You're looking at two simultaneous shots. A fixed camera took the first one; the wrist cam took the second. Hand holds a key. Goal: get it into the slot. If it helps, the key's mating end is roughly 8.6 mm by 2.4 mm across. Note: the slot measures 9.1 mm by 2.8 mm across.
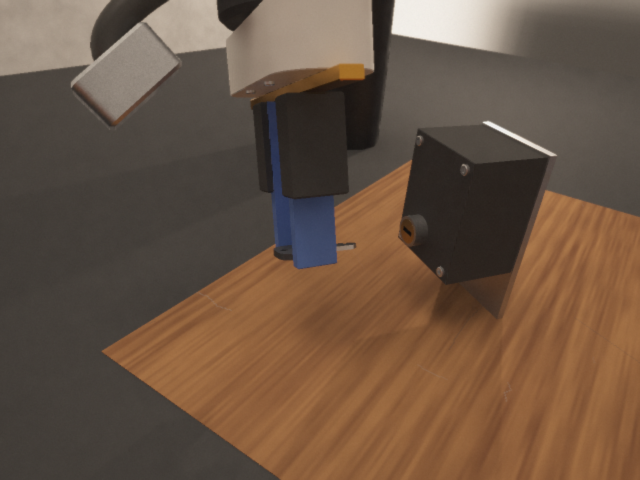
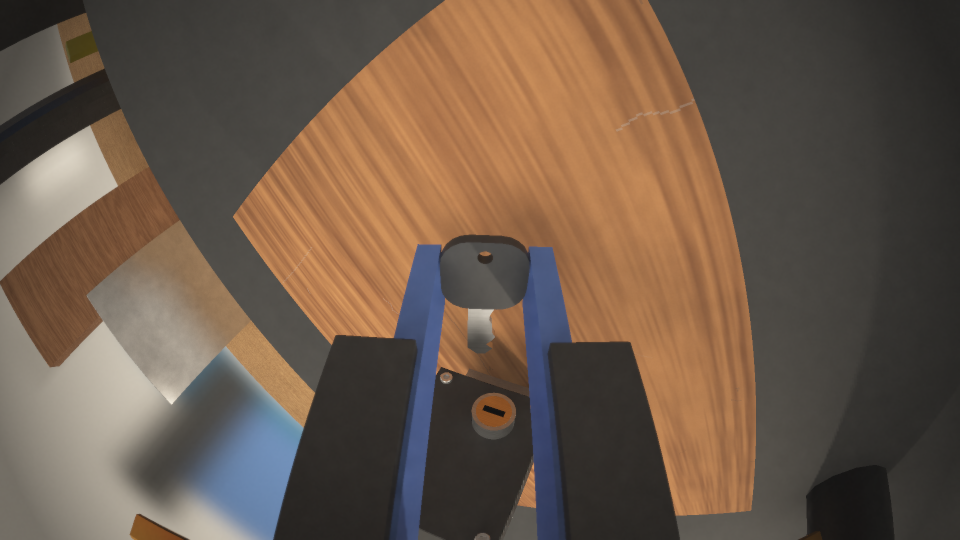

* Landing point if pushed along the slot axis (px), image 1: (412, 236)

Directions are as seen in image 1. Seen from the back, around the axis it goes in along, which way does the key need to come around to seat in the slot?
Clockwise

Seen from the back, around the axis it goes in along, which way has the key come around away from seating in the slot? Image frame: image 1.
Counterclockwise

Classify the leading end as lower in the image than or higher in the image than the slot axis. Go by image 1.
Lower

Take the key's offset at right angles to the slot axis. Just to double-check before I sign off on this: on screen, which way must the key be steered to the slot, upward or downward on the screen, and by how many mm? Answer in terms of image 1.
Upward, 3 mm
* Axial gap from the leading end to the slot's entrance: 37 mm
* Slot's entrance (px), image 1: (407, 231)
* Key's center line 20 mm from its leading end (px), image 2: (482, 309)
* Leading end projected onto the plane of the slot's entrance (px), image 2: (479, 406)
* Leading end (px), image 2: (480, 350)
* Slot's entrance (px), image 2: (493, 411)
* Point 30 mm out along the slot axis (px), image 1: (361, 237)
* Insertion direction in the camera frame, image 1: [0.93, -0.13, 0.36]
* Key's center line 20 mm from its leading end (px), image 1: (321, 248)
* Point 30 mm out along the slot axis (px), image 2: (497, 368)
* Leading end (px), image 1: (355, 244)

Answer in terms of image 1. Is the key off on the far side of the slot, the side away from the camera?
No

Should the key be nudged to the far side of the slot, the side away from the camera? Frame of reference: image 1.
Yes
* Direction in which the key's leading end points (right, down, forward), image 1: [0.93, -0.10, 0.34]
